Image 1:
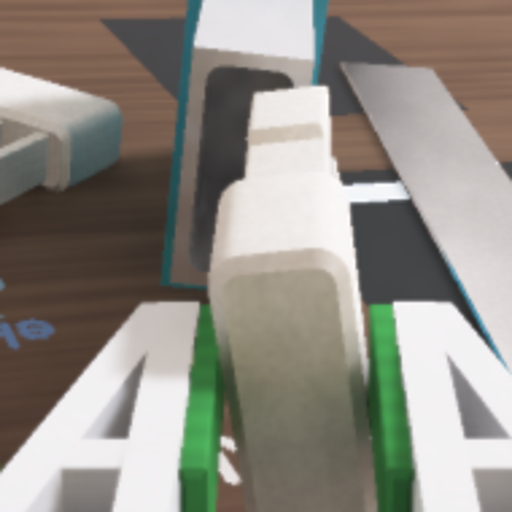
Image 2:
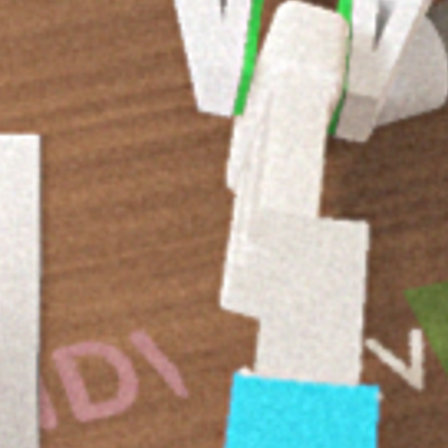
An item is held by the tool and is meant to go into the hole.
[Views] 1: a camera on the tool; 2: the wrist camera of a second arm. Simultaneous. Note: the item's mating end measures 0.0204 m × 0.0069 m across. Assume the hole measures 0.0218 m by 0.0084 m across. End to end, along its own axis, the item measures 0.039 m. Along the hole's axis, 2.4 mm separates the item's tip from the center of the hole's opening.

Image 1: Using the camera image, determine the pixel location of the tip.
[301, 178]
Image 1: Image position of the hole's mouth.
[240, 174]
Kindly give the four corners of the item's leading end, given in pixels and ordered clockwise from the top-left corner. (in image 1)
[252, 93], [326, 85], [348, 258], [278, 266]
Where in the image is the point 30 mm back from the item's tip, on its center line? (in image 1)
[298, 341]
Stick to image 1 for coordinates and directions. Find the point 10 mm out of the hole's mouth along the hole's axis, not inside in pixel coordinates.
[236, 216]
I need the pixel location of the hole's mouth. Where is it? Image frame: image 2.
[312, 291]
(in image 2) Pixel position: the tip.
[267, 265]
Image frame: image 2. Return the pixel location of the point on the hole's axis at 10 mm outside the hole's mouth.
[317, 234]
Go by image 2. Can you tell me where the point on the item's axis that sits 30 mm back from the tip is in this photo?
[286, 113]
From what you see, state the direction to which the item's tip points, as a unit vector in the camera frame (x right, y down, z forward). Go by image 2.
[-0.04, 0.73, -0.68]
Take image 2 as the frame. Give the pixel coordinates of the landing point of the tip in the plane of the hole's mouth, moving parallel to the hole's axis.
[266, 278]
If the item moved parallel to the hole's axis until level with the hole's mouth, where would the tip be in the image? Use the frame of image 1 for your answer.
[301, 168]
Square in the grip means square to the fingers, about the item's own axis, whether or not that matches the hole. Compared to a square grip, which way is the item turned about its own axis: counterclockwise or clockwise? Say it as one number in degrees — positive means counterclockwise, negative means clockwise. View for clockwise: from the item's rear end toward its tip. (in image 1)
7
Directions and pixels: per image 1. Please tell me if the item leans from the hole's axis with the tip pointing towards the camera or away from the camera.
towards
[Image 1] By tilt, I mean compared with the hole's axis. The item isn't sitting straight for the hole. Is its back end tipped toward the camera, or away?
Away
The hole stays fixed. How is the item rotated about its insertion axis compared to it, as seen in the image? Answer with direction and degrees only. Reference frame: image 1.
counterclockwise 14 degrees
